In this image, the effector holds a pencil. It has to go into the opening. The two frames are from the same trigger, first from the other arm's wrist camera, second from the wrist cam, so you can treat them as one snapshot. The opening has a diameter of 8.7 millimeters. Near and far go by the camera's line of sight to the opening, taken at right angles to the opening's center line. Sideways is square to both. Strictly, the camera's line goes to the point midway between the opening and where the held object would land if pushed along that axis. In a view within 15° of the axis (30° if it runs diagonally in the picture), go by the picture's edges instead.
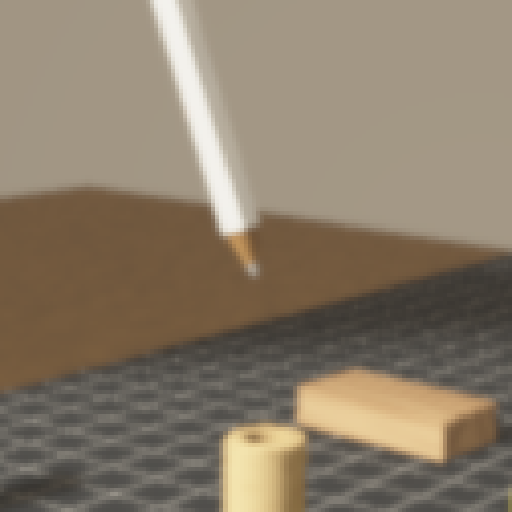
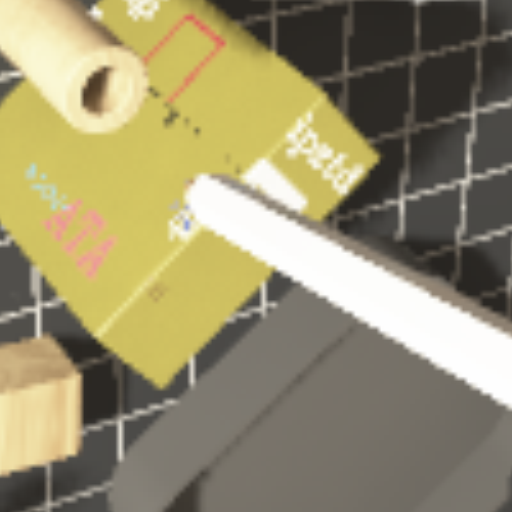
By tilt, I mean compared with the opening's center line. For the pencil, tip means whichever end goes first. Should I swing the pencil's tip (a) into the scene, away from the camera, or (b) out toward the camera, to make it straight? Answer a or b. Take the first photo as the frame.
a

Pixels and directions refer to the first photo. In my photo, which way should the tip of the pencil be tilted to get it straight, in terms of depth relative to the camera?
Away from the camera

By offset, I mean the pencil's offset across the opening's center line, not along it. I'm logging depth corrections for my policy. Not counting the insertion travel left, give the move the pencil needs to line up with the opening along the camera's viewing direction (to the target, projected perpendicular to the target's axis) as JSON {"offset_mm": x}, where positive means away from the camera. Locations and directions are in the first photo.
{"offset_mm": 1.6}

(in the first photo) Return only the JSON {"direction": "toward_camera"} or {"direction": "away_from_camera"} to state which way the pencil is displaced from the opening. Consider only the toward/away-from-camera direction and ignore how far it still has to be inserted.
{"direction": "toward_camera"}

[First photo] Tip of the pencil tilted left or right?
Right

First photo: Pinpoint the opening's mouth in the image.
(266, 436)

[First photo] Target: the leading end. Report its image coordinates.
(255, 275)

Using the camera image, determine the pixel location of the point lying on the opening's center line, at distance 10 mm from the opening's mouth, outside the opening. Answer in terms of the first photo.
(267, 388)

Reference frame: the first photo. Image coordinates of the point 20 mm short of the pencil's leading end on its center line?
(226, 177)

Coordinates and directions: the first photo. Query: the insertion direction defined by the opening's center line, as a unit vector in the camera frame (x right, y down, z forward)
[-0.05, 0.98, 0.20]

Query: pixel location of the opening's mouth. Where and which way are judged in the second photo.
(107, 91)

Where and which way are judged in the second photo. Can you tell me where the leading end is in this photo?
(186, 183)

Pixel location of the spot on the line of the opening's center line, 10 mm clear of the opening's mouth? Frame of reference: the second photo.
(134, 117)

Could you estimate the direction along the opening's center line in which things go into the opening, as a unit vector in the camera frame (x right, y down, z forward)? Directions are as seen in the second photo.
[-0.55, -0.45, 0.71]

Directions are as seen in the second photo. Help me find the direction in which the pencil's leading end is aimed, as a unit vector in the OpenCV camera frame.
[-0.45, -0.19, 0.87]

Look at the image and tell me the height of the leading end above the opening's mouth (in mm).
33.4

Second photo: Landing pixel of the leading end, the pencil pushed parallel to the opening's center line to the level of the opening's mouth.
(91, 89)

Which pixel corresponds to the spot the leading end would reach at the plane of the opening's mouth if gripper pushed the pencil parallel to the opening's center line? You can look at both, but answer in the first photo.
(253, 438)
